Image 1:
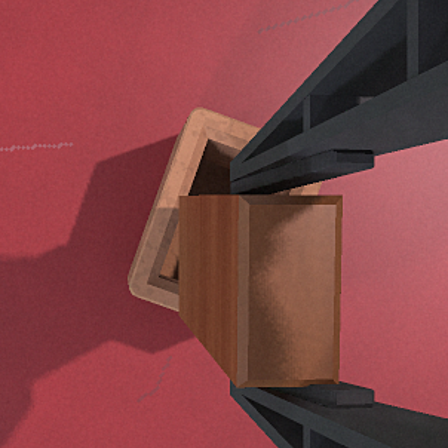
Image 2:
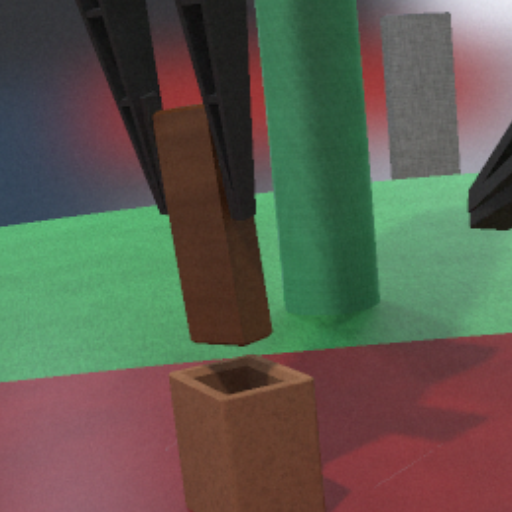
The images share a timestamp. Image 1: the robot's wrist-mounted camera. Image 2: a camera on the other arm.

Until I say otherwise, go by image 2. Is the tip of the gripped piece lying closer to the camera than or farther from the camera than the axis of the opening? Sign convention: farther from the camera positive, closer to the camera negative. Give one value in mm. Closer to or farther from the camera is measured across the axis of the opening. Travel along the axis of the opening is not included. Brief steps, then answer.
Tip at (232, 340), opening at (238, 374)
Gap along the axis ≈ 7.3 mm
Pushed straight in, it lands at (235, 368)
Its miss has a component of 6.7 px farther from the camera
Scale that way ≈ 1.03 px/mm
Offset = 6.7 / 1.03 = 6.5 mm
So: 6.5
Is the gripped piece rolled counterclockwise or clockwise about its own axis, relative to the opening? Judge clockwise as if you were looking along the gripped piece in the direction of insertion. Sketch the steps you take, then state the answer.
Across its tip, its midline runs from (220, 344) to (243, 335)
Matched to the opening, that would run from (216, 344) to (247, 335)
So it's rolled about 20° counterclockwise
So: Counterclockwise
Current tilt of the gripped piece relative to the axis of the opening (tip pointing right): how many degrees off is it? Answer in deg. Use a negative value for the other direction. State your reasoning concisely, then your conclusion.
Tip at (232, 340)
50 mm back along its center line: (198, 140)
If it were straight, that would be at (211, 138)
The difference has a component of 13.0 px left
At about 4.18 px/mm, that's 13.0 / 4.18 = 3.1 mm
Its back end leans asin(3.1 / 50) = 4° that way, so its tip points right
So: 4
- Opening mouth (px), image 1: (229, 223)
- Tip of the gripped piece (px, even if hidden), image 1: (210, 255)
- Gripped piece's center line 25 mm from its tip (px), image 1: (235, 266)
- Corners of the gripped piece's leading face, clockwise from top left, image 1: (184, 201), (236, 201), (235, 308), (183, 308)
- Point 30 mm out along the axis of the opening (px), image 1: (254, 219)
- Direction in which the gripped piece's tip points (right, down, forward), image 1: [-0.07, -0.09, 0.99]
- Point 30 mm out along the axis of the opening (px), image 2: (225, 254)
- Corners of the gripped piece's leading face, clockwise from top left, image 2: (196, 343), (220, 334), (268, 336), (244, 346)
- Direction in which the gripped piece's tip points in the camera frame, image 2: [0.13, 0.93, 0.34]
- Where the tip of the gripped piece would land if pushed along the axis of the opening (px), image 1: (205, 254)
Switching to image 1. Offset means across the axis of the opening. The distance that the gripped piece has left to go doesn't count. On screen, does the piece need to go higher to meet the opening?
Yes
